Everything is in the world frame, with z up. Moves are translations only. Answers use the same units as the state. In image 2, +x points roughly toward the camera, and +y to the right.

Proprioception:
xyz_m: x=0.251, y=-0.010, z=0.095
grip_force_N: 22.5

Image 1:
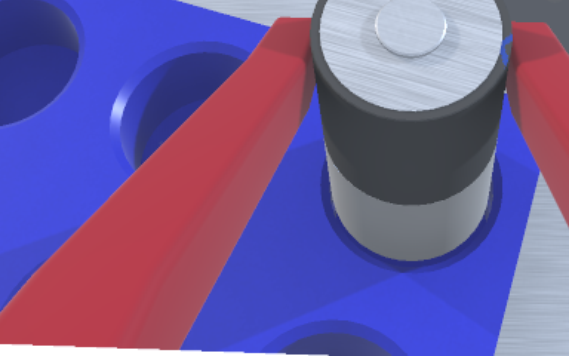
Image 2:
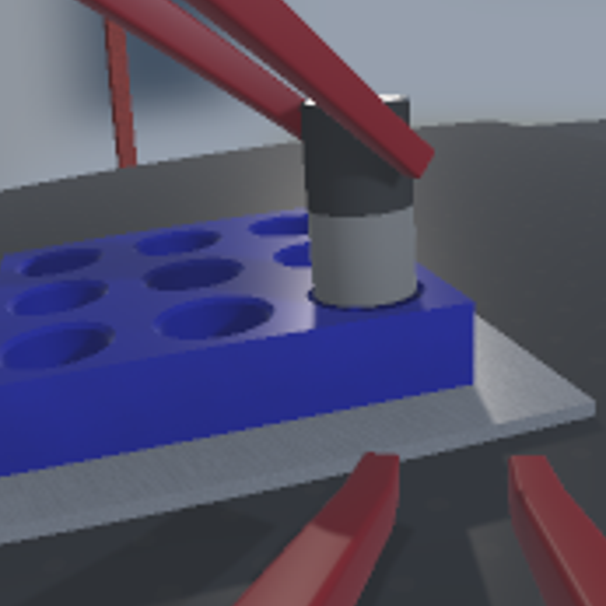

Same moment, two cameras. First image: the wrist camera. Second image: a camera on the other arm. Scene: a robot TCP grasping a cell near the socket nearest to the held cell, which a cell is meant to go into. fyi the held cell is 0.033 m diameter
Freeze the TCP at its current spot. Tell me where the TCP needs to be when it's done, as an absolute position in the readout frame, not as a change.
x=0.251, y=-0.010, z=0.095
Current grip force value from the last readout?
22.5 N
